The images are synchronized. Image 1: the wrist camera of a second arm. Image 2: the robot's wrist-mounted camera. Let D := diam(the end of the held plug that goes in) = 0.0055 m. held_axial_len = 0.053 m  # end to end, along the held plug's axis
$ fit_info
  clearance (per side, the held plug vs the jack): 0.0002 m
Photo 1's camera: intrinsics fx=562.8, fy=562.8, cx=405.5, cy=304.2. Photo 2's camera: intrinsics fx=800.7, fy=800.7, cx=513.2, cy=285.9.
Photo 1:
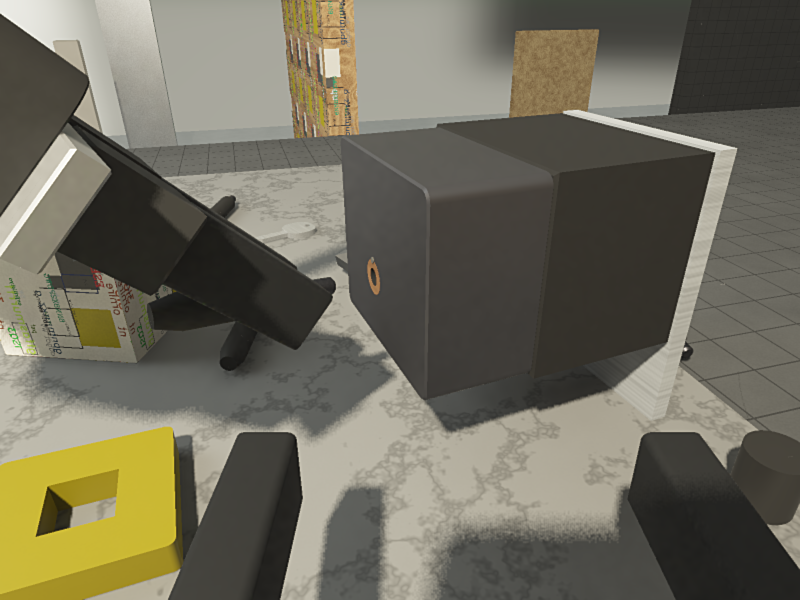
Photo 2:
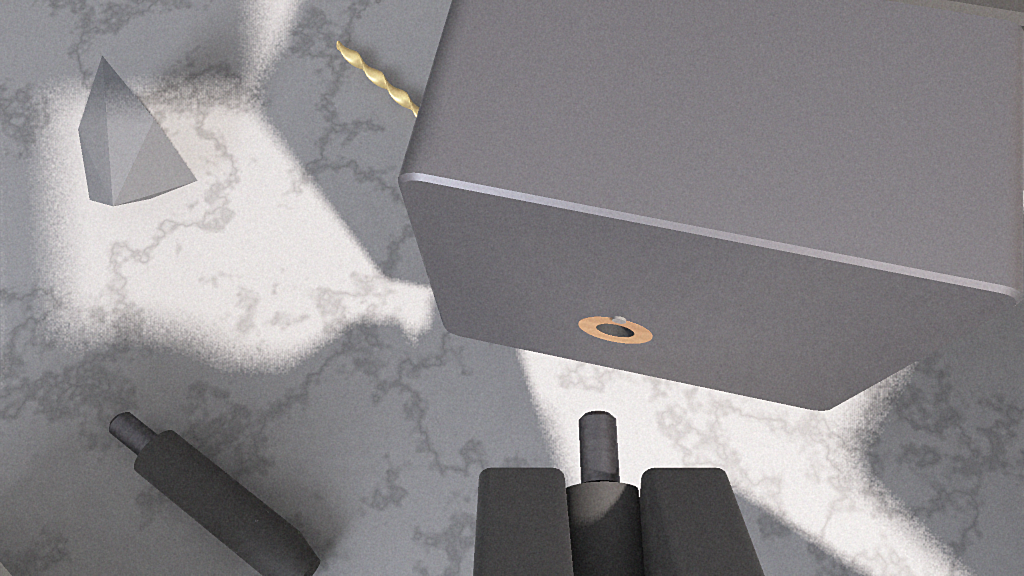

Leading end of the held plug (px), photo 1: [333, 285]
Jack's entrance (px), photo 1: [373, 277]
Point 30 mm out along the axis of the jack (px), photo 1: [278, 294]
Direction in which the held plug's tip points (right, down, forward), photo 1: [0.81, -0.17, 0.56]
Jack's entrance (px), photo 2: [615, 330]
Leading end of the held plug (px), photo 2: [597, 414]
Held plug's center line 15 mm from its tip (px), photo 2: [602, 519]
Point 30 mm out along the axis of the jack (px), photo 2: [577, 533]
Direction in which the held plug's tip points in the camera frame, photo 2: [0.00, -0.89, 0.45]
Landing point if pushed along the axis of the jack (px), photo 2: [612, 330]
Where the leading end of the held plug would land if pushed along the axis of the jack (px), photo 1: [373, 277]
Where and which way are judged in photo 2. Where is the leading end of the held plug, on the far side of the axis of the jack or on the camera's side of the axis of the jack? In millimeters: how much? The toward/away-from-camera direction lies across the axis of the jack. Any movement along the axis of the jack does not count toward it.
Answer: 0.5 mm to the far side
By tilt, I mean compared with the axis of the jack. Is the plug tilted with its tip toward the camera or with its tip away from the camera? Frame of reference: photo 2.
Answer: It's tilted 6° with its tip away from the camera.
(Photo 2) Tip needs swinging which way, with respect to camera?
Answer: Toward the camera.
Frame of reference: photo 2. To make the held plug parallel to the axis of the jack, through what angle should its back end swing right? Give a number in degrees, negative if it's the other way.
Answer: -13
